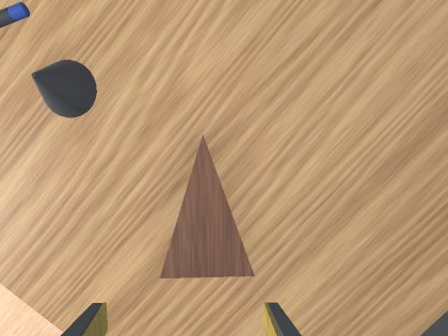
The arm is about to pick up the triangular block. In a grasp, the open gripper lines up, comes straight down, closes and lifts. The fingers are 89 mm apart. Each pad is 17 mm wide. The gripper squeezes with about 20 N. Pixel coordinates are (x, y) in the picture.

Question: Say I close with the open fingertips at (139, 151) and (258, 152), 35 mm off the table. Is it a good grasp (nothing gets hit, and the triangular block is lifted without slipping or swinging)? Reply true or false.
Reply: true
